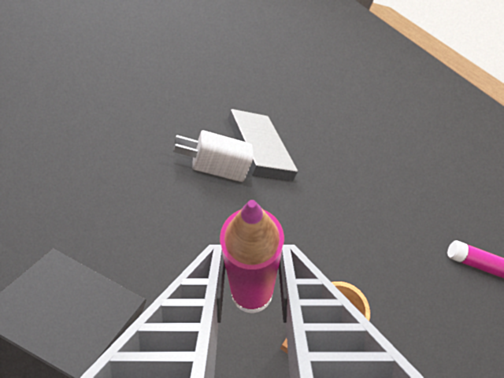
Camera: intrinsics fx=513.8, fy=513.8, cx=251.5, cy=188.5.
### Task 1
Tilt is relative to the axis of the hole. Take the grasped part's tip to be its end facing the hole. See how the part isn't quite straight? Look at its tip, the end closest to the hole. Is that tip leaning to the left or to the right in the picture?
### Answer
Right
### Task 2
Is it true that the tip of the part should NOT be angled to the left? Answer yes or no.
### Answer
no
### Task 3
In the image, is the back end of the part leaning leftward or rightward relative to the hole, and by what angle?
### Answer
Leftward, 2°
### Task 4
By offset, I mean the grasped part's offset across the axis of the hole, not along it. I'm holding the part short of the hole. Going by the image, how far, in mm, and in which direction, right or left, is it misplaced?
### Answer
39.3 mm, left
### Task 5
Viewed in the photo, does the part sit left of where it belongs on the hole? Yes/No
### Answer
Yes
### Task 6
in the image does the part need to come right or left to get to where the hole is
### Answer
right
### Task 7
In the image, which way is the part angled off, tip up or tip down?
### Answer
Tip up
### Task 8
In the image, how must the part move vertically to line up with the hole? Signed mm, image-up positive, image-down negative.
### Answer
+1.5 mm
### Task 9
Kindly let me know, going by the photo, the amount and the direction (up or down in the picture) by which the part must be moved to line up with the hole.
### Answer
Up, 1.5 mm
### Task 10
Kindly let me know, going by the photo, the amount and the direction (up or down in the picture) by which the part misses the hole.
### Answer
Down, 1.5 mm
